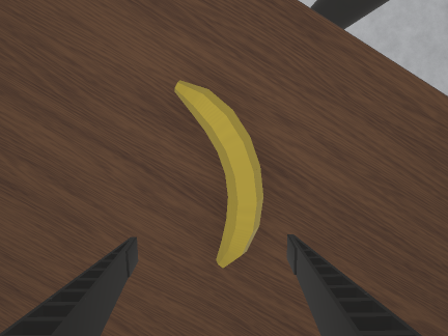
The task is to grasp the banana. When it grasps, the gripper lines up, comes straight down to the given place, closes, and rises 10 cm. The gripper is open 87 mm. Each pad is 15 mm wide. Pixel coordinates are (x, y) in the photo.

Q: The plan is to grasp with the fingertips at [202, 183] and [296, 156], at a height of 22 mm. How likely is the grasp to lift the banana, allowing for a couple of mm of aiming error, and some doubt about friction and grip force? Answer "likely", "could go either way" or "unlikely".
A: could go either way
